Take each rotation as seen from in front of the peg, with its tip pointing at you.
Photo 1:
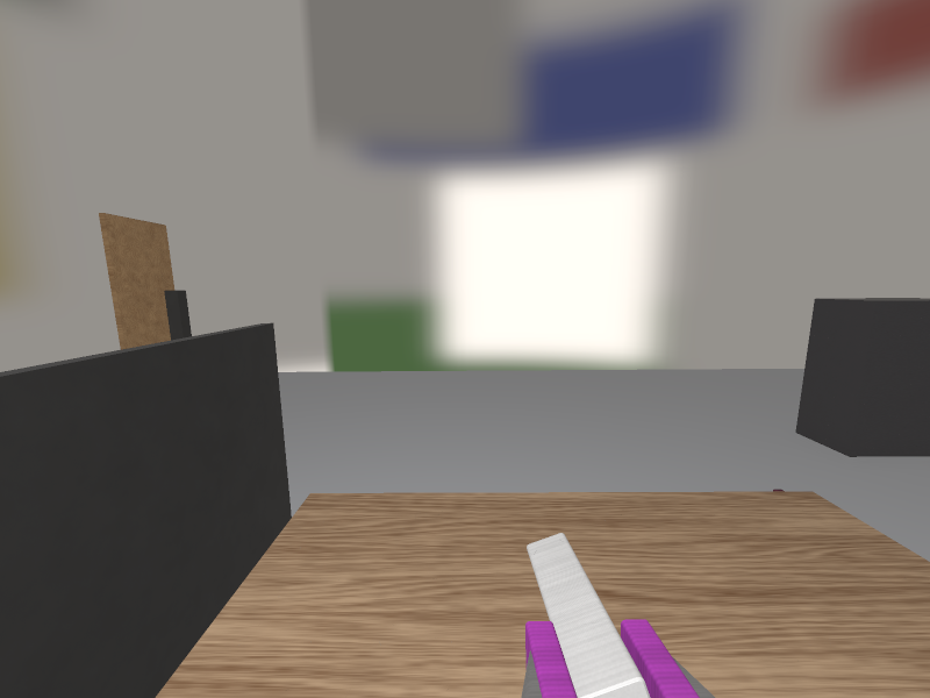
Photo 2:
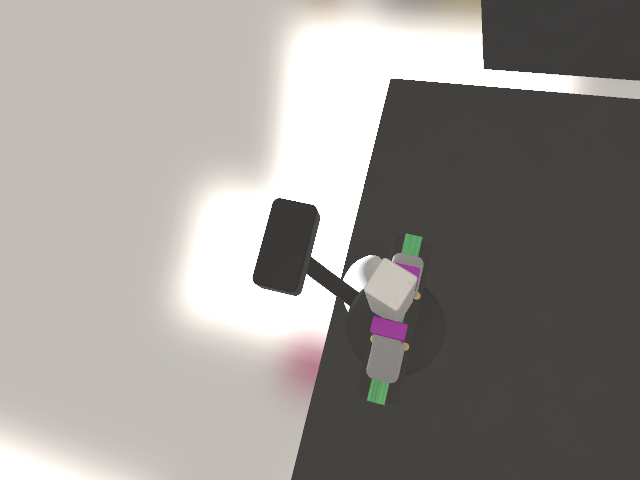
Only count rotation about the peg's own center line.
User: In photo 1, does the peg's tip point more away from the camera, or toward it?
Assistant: away

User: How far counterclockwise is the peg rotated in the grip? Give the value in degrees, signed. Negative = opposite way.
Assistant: -19
